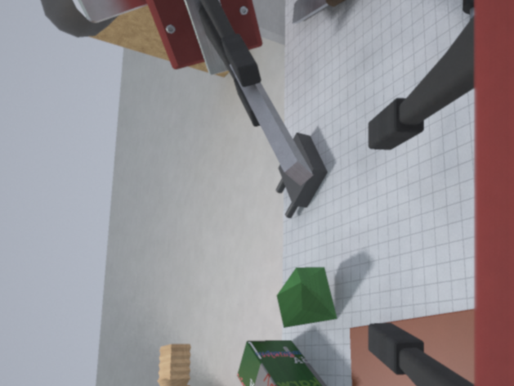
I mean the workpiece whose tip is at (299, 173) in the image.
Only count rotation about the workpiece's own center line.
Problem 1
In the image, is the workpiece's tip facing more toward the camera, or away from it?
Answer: toward
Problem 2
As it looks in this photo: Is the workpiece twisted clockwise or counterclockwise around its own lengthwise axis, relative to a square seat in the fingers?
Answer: counterclockwise
